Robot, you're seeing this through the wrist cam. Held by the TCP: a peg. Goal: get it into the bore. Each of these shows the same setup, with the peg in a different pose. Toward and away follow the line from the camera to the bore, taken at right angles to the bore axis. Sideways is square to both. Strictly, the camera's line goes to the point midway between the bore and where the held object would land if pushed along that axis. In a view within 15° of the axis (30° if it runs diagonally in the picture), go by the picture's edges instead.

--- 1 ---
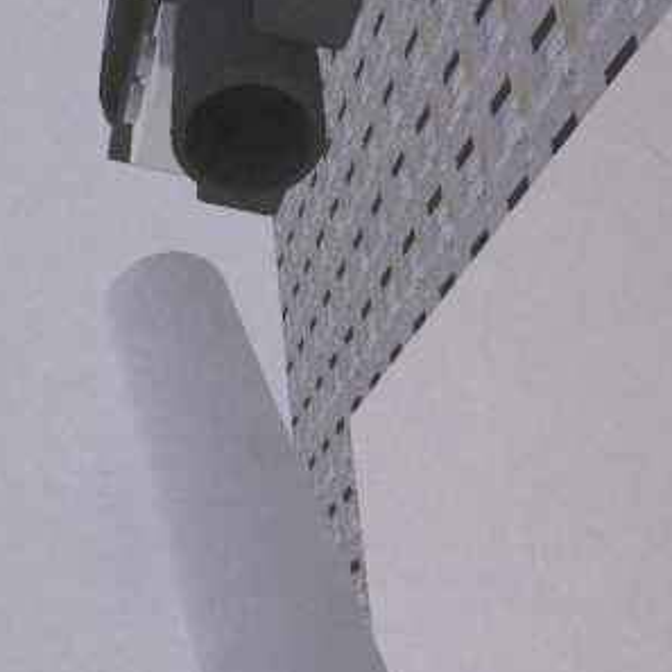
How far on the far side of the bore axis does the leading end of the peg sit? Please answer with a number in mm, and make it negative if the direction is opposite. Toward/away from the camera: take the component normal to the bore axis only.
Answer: 10.7
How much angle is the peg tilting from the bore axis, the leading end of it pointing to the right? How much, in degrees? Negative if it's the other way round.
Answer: -13.3

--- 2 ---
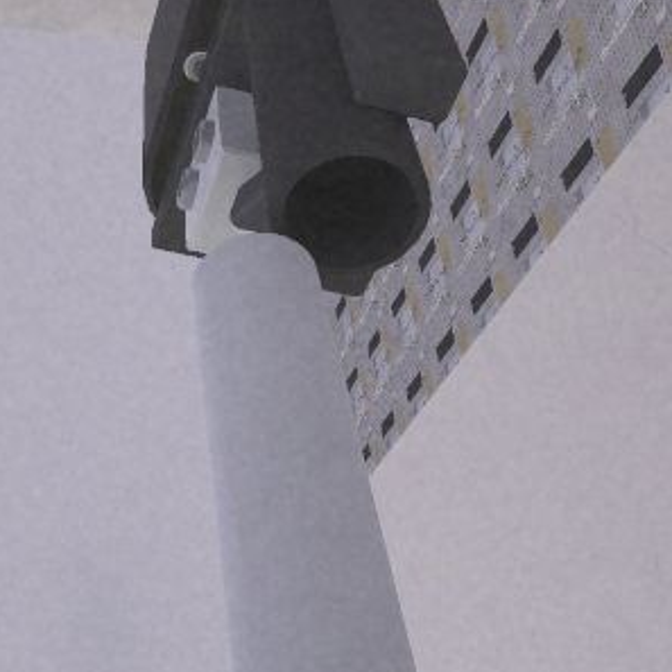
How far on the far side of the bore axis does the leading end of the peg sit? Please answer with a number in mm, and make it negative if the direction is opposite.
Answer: 5.3
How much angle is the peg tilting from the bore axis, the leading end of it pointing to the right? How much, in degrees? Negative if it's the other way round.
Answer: -2.5

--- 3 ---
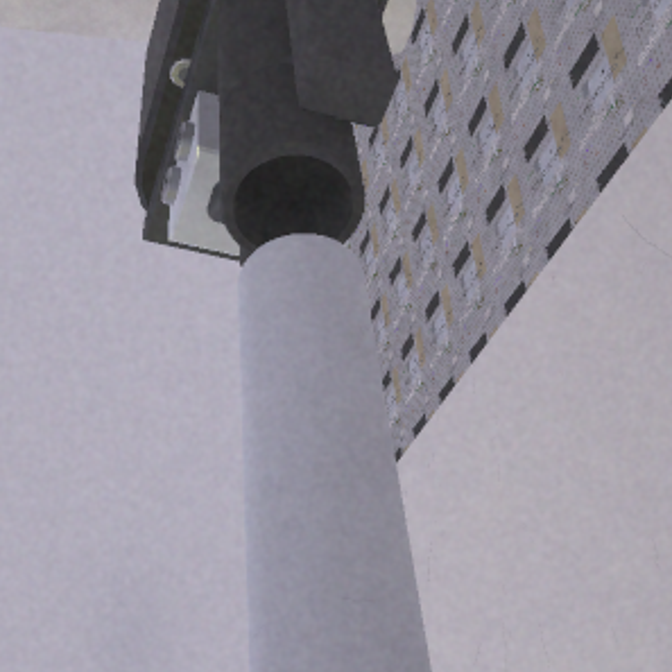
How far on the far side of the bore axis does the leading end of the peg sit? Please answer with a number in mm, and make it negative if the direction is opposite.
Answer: 0.0
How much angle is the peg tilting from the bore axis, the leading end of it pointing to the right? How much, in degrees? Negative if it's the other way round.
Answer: 0.0

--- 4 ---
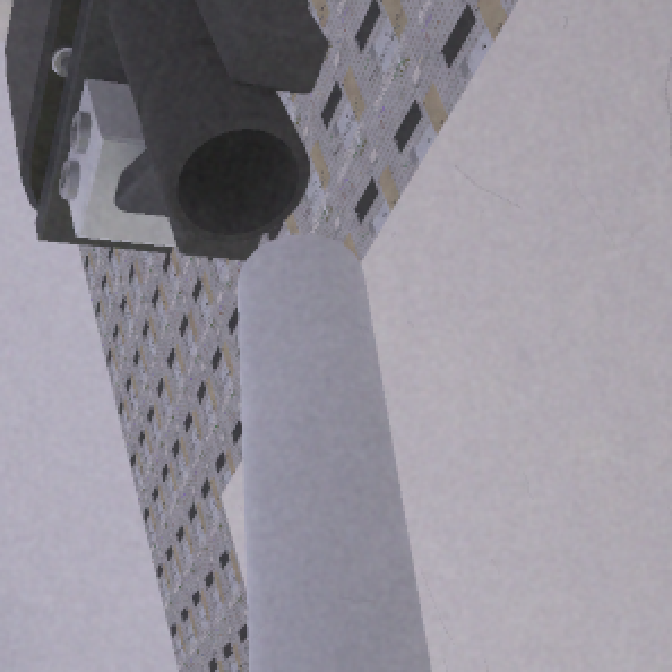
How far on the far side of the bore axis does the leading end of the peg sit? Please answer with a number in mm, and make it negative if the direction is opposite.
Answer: 4.9
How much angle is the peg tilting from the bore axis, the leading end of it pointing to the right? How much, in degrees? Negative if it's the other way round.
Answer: 10.7

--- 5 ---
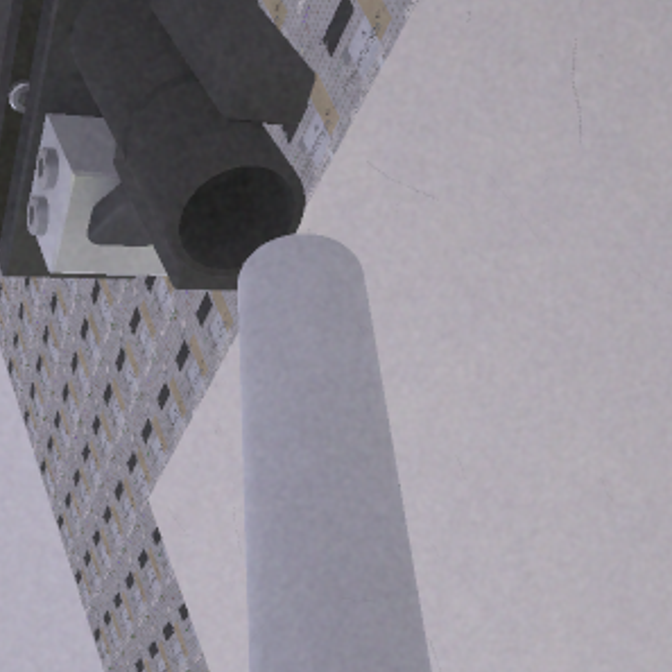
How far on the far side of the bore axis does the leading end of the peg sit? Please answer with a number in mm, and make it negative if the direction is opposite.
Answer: 1.3
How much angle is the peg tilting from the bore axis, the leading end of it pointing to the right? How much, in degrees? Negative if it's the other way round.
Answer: 15.9

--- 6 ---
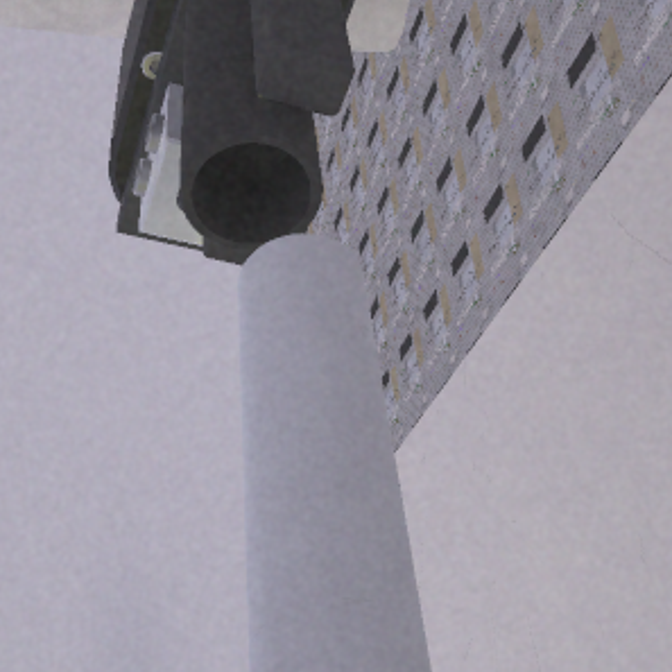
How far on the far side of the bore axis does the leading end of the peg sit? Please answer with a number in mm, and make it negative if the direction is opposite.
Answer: 0.9
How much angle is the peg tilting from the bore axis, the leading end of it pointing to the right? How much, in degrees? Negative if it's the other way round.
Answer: 0.0

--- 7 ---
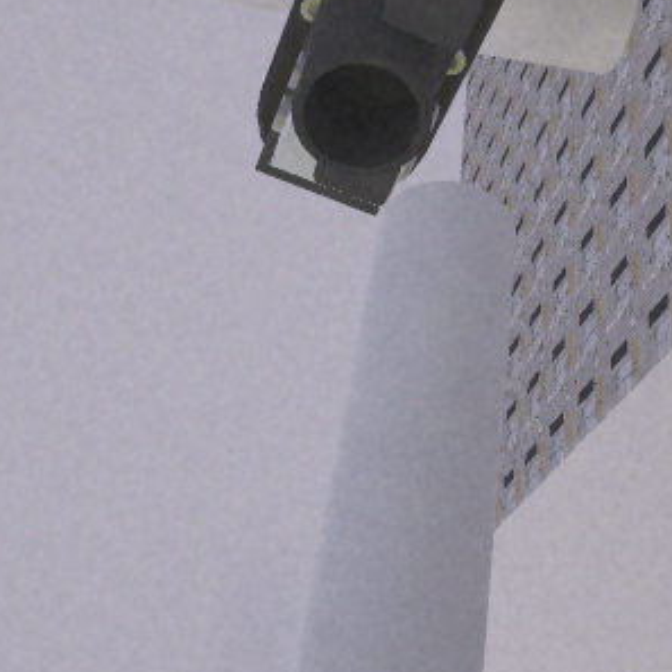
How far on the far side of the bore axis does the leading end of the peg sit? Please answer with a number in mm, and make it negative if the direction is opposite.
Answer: -2.8
